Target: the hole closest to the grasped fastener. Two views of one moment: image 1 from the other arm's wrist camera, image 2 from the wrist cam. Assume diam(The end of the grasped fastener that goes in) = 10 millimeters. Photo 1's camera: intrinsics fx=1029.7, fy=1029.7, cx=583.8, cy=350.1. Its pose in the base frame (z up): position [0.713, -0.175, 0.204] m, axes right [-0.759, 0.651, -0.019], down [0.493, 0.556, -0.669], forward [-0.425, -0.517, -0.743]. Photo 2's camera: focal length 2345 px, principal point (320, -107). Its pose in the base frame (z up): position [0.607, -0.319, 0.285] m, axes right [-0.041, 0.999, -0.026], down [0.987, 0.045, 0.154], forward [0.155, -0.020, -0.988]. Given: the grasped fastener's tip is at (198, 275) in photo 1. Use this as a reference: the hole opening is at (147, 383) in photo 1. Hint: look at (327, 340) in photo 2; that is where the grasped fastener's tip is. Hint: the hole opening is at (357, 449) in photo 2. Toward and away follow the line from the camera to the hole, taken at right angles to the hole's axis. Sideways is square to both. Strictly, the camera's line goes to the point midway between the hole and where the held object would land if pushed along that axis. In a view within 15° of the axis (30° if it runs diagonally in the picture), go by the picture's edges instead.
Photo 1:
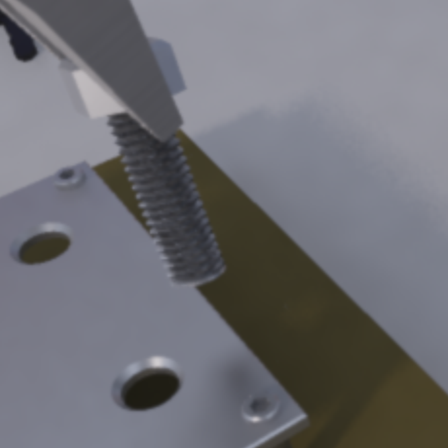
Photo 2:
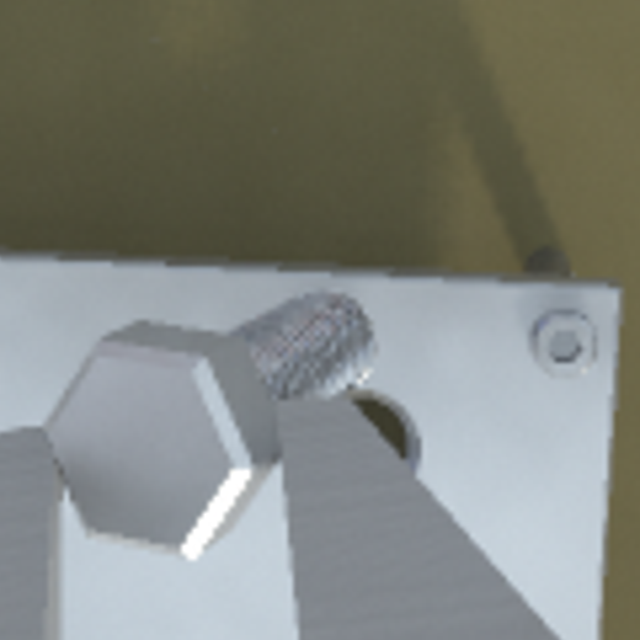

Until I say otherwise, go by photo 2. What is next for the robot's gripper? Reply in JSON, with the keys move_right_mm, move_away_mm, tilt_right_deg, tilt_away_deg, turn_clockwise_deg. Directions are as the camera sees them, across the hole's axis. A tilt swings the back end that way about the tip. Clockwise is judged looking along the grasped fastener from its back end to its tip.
{"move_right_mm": 3.3, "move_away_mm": 16.1, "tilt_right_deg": 20, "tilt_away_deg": 6, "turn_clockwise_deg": 0}
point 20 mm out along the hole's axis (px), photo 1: (107, 305)
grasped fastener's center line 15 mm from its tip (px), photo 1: (168, 196)
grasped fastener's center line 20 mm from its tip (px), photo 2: (242, 391)
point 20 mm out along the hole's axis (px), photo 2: (354, 535)
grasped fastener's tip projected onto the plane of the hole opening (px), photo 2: (330, 291)
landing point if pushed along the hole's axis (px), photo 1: (221, 330)
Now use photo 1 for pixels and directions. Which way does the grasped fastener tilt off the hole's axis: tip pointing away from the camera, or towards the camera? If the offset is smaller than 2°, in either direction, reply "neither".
towards
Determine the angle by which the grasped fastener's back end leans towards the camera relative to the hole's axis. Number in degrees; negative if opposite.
-21
